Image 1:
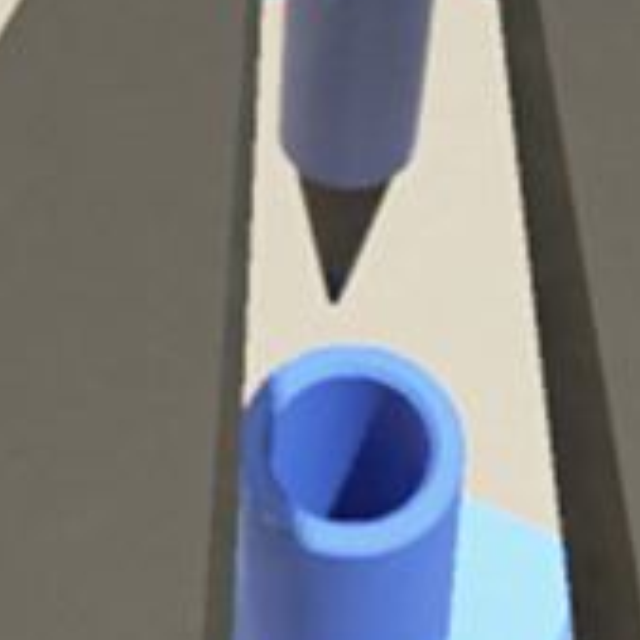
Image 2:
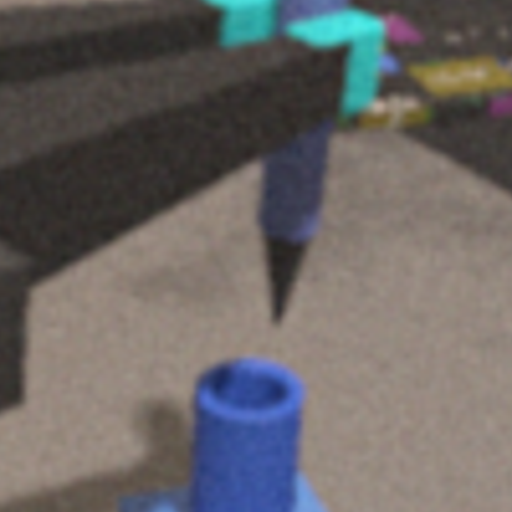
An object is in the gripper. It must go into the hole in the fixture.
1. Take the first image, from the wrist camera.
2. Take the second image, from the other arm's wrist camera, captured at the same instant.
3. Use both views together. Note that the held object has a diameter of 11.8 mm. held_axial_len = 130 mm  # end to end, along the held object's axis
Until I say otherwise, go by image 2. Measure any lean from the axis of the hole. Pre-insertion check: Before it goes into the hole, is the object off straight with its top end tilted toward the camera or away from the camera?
Its top end is tilted 1.9° toward the camera.

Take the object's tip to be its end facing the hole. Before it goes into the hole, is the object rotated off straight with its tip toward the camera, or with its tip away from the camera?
It's rotated with its tip away from the camera.

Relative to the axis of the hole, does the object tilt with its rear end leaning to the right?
Yes

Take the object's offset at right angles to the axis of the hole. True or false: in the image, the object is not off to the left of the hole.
True

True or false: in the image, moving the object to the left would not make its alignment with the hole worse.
True

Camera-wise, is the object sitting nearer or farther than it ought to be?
farther

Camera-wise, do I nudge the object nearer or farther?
nearer

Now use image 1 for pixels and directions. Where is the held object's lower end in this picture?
(333, 299)

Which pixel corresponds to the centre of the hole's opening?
(350, 442)

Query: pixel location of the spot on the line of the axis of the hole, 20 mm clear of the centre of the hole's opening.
(352, 308)

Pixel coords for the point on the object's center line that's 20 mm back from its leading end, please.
(345, 154)

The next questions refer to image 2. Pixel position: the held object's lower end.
(276, 326)

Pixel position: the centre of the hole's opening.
(248, 387)

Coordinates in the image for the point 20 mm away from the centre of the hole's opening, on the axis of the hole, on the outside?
(253, 297)

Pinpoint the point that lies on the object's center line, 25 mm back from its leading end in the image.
(288, 212)

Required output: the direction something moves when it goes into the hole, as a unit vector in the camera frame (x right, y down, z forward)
[0.01, 0.86, 0.51]

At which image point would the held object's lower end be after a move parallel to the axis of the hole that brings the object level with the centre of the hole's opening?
(273, 368)

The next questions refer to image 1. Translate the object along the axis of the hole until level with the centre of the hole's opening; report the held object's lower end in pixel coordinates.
(333, 361)

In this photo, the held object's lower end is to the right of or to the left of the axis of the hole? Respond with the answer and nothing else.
Left
